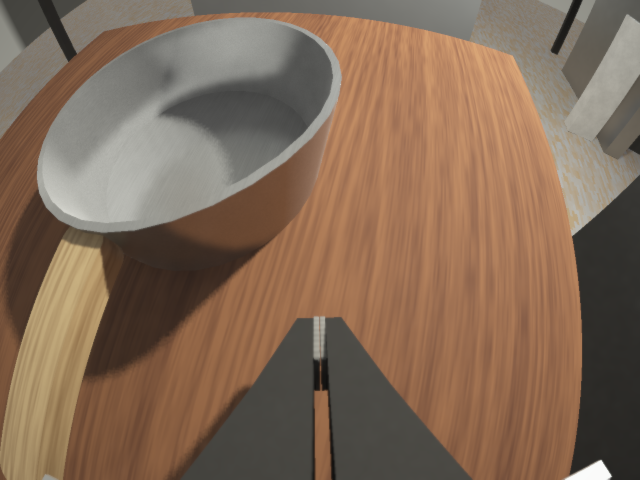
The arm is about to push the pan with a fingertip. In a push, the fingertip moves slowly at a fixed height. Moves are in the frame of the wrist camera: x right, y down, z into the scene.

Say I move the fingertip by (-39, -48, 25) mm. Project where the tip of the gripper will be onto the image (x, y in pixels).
(226, 200)

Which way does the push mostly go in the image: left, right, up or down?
up

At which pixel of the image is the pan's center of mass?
(188, 146)

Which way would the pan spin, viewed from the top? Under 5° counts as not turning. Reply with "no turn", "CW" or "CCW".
no turn

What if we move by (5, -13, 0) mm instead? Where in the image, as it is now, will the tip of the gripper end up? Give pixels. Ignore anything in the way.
(335, 294)

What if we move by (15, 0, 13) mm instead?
(359, 323)

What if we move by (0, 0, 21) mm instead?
(319, 317)

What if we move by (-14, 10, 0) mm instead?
(280, 360)
